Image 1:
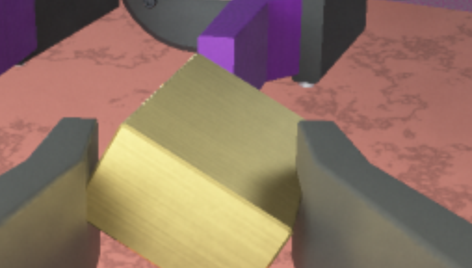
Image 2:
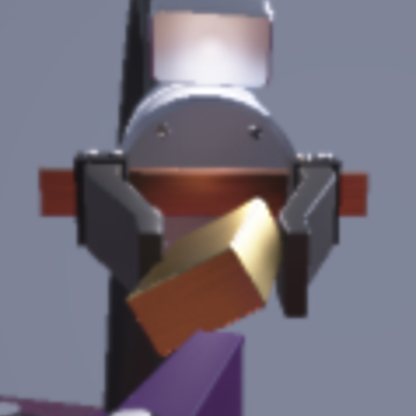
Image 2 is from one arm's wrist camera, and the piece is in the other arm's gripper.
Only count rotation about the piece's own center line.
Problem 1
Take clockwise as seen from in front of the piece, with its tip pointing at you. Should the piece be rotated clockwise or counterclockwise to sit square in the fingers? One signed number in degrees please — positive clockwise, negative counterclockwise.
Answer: +29

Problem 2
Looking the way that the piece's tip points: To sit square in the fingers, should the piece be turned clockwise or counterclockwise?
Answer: Counterclockwise

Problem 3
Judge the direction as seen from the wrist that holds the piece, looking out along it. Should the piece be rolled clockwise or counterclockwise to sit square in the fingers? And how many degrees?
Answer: 29 deg counterclockwise
